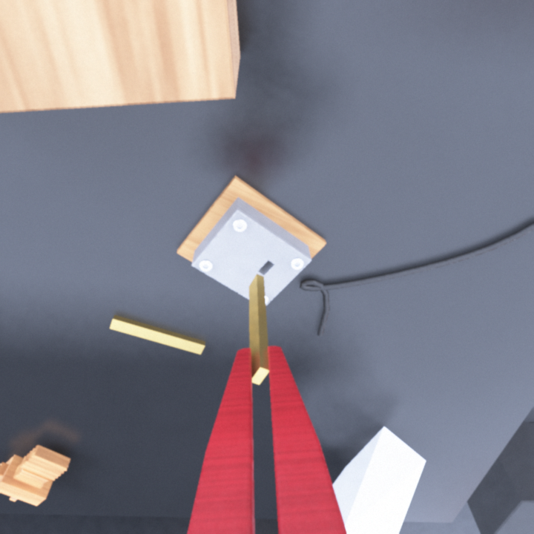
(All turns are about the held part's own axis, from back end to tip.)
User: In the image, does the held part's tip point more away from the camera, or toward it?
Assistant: away

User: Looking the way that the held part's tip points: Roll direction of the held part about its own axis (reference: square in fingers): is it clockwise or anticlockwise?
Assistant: clockwise
